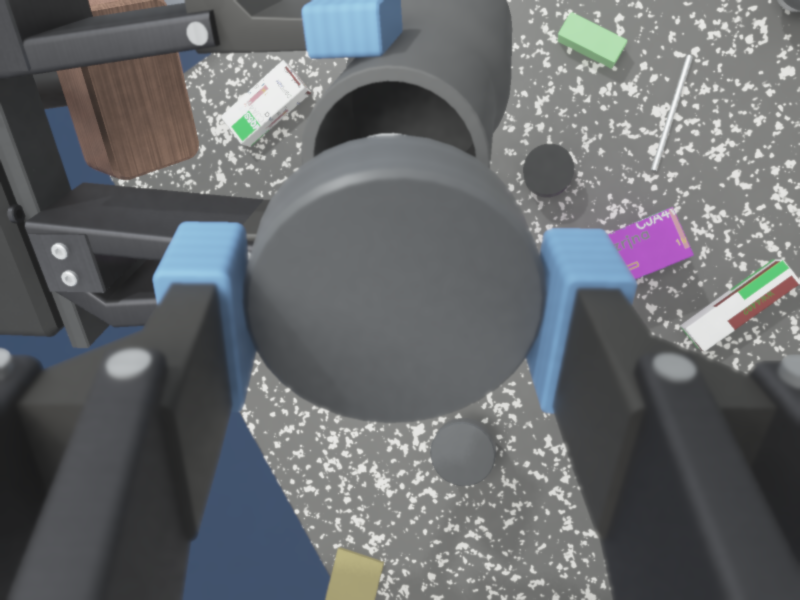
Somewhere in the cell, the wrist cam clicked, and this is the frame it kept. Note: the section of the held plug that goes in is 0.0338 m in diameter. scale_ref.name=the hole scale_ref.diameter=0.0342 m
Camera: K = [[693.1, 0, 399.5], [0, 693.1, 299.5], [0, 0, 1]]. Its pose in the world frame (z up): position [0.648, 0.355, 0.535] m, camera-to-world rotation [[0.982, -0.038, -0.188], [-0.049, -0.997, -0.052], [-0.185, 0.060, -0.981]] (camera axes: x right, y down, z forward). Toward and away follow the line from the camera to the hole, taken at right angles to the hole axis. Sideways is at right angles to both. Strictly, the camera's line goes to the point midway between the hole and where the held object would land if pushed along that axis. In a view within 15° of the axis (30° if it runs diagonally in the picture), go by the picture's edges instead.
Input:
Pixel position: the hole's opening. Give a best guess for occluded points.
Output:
(393, 164)
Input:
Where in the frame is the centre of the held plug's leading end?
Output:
(390, 199)
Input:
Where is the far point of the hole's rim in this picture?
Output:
(367, 232)
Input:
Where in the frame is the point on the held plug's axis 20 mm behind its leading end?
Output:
(392, 246)
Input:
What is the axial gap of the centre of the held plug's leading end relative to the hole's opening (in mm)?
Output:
5.2
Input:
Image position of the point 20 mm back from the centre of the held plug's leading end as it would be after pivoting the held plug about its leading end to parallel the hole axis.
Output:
(373, 243)
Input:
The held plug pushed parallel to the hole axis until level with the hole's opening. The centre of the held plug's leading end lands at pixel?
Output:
(393, 189)
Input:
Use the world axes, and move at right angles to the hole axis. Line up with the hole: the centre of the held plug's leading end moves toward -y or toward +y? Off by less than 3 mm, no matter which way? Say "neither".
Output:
+y
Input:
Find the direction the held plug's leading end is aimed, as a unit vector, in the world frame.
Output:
[-0.17, 0.50, -0.85]
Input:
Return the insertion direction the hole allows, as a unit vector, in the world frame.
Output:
[0.00, 0.47, -0.88]
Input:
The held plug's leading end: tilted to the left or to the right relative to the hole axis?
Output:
left
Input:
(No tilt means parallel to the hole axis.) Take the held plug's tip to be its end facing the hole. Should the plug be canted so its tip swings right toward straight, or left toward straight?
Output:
Right
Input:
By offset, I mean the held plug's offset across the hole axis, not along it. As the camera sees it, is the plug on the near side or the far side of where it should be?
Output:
the far side
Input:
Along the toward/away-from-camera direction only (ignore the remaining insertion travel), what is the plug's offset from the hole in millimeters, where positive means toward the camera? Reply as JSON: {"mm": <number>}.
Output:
{"mm": -5.3}
